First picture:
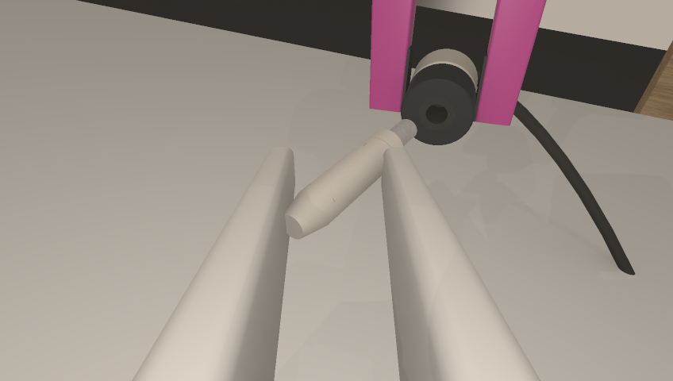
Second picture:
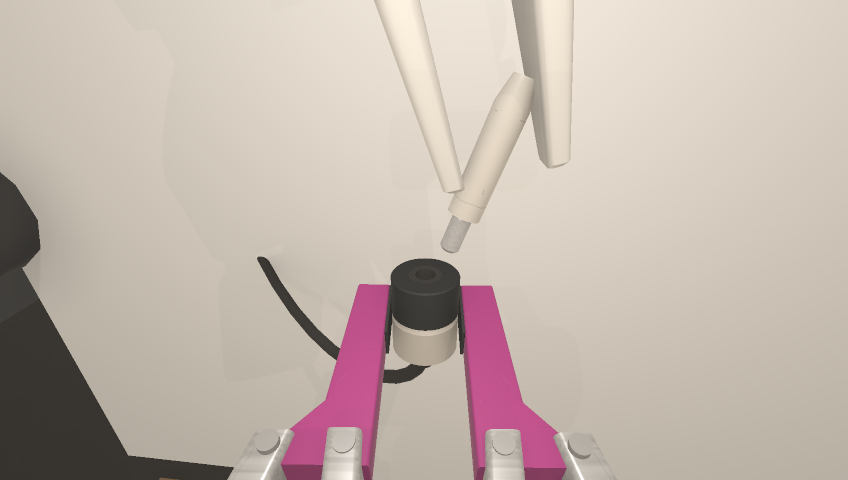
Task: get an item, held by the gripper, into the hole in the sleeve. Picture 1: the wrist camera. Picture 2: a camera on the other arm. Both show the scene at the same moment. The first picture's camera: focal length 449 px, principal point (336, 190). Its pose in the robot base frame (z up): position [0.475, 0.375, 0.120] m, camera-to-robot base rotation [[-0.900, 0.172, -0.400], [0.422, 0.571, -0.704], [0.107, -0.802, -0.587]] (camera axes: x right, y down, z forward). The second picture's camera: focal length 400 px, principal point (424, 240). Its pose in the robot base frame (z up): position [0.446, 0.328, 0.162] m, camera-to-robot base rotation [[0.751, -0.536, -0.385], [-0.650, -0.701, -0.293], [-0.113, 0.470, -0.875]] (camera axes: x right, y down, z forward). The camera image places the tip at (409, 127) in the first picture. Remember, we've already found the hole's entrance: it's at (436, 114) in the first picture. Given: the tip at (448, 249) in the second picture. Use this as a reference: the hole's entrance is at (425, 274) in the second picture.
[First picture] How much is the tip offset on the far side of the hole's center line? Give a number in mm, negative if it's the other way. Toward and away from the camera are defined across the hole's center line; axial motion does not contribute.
1.9
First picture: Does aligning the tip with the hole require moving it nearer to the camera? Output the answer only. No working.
yes
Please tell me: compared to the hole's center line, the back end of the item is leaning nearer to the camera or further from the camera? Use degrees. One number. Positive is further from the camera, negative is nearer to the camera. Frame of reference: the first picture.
5
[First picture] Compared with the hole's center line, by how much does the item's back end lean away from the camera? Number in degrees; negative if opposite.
5
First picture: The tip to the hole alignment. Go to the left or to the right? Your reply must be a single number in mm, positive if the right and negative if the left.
6.1
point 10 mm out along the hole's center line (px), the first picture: (432, 131)
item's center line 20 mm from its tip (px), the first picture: (367, 162)
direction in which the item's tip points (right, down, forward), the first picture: [0.59, -0.50, 0.63]
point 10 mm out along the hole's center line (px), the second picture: (425, 243)
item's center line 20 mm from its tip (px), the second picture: (477, 184)
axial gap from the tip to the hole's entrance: 7.6 mm
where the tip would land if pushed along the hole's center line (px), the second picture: (447, 272)
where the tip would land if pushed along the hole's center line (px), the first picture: (413, 114)
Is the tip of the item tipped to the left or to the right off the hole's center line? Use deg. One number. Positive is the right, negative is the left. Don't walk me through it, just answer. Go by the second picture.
-20
